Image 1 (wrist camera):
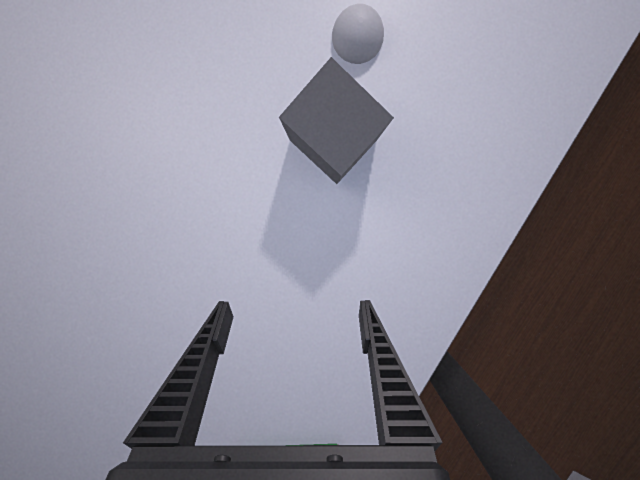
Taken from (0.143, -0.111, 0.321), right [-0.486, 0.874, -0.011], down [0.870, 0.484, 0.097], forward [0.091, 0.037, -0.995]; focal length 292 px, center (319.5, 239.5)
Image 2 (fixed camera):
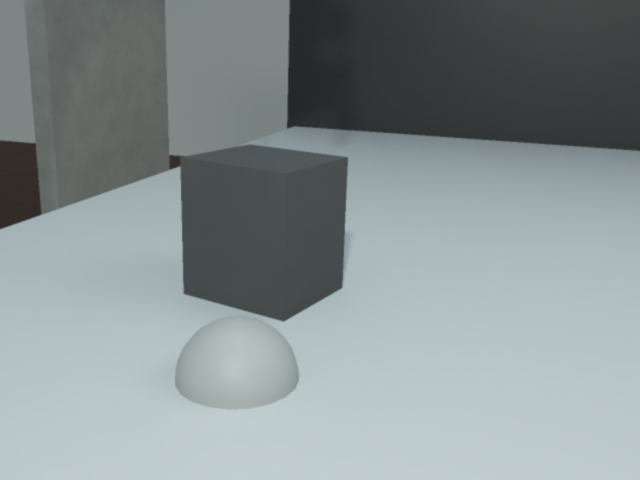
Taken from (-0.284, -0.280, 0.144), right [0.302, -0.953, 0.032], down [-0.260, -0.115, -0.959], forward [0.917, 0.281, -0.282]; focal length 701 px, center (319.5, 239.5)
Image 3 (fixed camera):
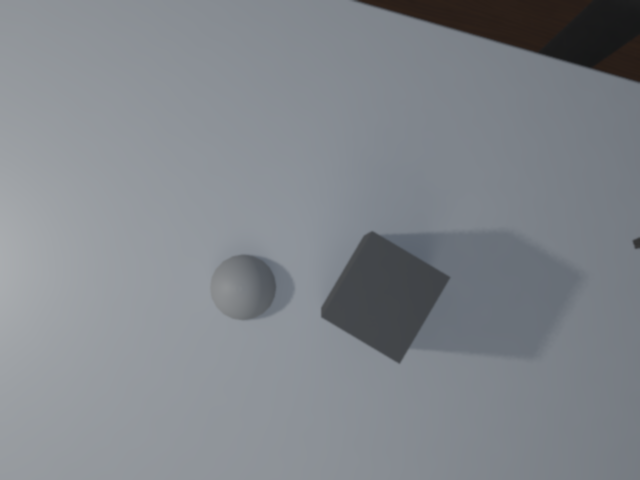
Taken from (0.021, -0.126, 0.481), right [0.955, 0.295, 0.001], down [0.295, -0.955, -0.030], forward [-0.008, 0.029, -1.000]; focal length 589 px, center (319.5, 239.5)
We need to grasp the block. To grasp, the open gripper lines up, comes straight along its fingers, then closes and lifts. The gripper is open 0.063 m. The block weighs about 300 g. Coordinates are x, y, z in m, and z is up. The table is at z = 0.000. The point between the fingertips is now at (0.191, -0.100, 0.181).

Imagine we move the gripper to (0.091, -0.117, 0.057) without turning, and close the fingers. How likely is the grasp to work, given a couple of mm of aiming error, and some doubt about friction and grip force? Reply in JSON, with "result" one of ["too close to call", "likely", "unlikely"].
{"result": "unlikely"}

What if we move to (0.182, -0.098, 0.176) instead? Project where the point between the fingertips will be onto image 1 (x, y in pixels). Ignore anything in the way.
(308, 292)

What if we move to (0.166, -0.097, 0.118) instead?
(324, 251)

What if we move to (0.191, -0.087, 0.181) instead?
(319, 321)

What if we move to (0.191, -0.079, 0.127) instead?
(330, 296)
